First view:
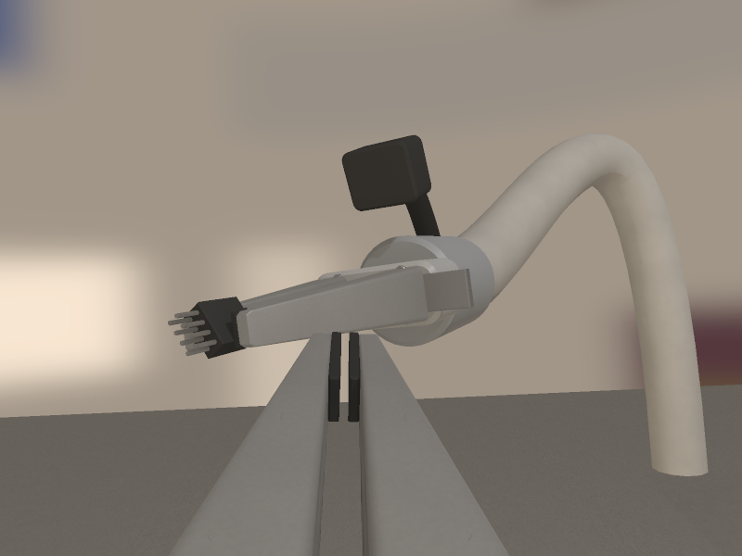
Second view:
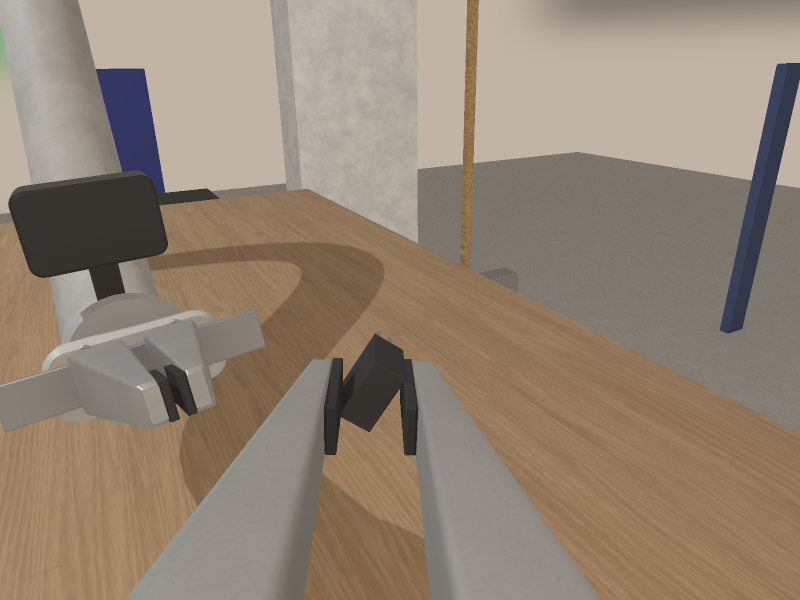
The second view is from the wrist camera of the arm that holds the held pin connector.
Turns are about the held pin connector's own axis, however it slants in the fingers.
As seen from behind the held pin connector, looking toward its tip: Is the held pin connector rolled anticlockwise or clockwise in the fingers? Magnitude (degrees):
30.8 degrees clockwise
